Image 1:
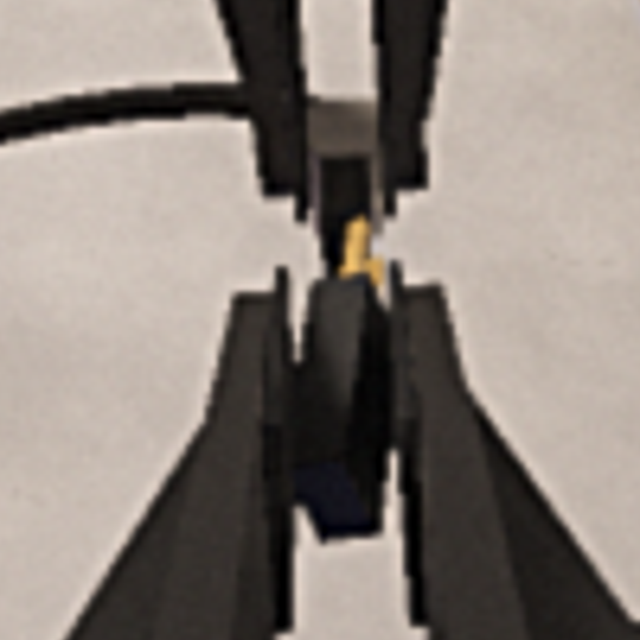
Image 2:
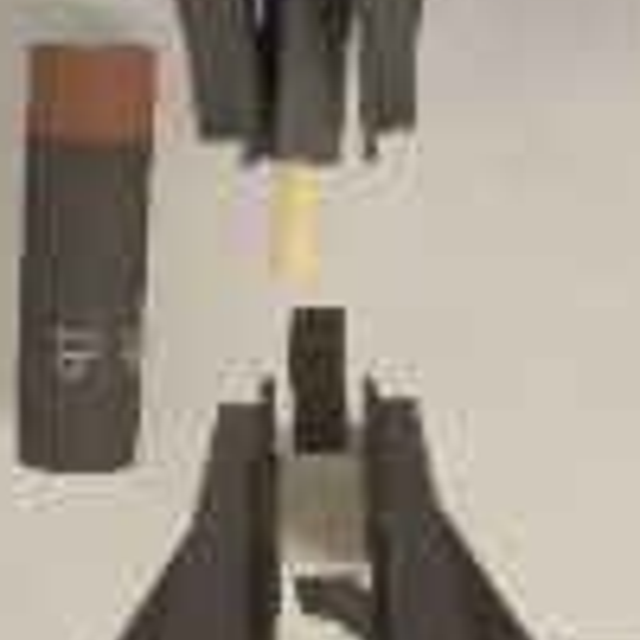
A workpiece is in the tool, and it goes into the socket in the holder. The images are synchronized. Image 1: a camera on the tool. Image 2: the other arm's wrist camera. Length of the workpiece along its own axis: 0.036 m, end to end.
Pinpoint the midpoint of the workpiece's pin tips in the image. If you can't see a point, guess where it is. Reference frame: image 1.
(368, 243)
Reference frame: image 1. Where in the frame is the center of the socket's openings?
(345, 249)
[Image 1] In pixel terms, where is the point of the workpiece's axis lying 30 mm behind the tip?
(337, 457)
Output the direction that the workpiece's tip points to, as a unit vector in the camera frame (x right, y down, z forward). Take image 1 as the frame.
[0.10, -0.73, 0.68]
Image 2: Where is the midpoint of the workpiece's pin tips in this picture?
(285, 277)
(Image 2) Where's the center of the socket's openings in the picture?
(316, 321)
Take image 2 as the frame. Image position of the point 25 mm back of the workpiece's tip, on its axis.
(304, 8)
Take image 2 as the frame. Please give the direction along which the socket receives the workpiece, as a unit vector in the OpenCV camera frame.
[0.03, 0.93, 0.36]
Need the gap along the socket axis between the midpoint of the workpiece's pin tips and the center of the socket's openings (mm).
5.5 mm
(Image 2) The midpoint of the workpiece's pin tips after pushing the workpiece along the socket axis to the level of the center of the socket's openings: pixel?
(287, 333)
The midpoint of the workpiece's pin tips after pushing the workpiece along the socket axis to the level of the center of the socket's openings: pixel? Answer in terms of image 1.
(368, 216)
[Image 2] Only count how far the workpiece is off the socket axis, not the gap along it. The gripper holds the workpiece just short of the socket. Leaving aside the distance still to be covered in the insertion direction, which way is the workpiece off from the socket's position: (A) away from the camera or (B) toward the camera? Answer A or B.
B
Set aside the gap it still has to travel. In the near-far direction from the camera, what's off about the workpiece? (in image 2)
It's too near the camera.
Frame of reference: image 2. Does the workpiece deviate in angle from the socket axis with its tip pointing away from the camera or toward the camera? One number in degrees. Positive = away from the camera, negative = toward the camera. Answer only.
-9
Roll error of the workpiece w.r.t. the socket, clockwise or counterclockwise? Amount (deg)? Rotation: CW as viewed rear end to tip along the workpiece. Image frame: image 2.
Can't tell exactly from this view: somewhere between 8° clockwise and 22° counterclockwise. A closer look or another angle would help.
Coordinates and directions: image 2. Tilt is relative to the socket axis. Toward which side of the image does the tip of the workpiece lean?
Left
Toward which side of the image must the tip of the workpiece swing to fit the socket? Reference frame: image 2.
Right
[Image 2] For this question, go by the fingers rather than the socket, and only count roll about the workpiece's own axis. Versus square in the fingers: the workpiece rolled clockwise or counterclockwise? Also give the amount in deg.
Unclear from this view: somewhere between 3° counterclockwise and 32° counterclockwise. A closer look or another angle would help.
